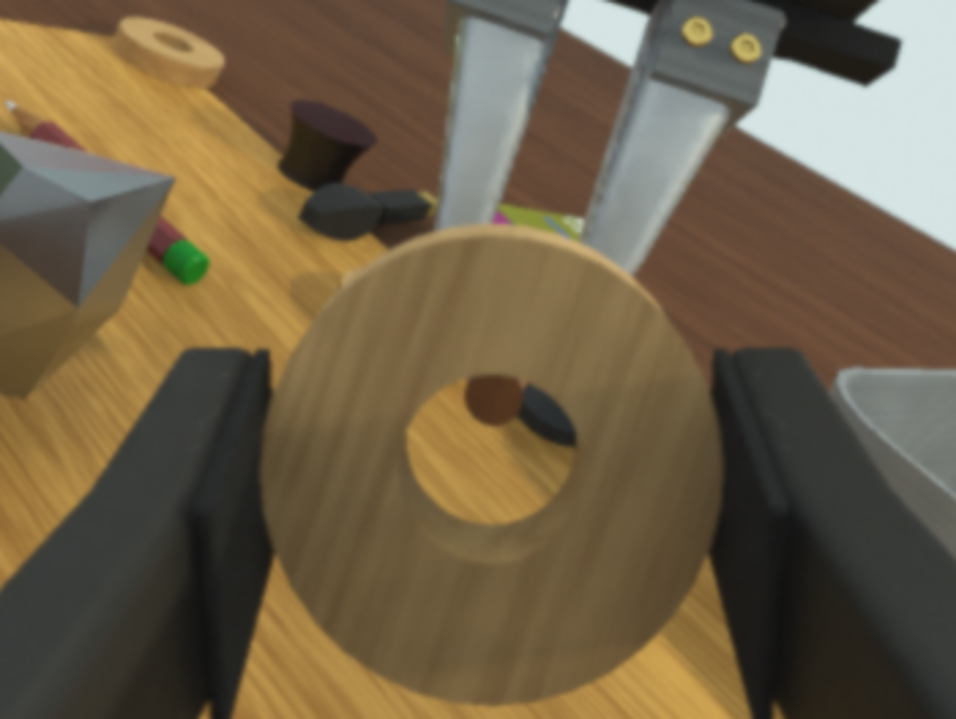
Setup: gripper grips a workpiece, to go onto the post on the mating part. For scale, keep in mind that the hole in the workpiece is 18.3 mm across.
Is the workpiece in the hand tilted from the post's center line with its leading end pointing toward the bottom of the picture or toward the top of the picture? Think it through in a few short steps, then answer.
Leading end at (491, 437)
10 mm back along its center line: (491, 468)
If it were straight, that would be at (489, 461)
The difference has a component of 6.5 px toward the bottom of the picture
At about 10.51 px/mm, that's 6.5 / 10.51 = 0.6 mm
Its back end leans asin(0.6 / 10) = 3° that way, so its leading end points toward the top of the picture
Answer: up
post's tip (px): (493, 396)
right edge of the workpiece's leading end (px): (703, 437)
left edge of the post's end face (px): (464, 396)
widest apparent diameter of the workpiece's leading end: 431 px
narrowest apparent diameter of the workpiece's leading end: 421 px
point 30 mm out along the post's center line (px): (488, 458)
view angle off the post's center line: 11 degrees
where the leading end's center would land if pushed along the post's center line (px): (495, 396)
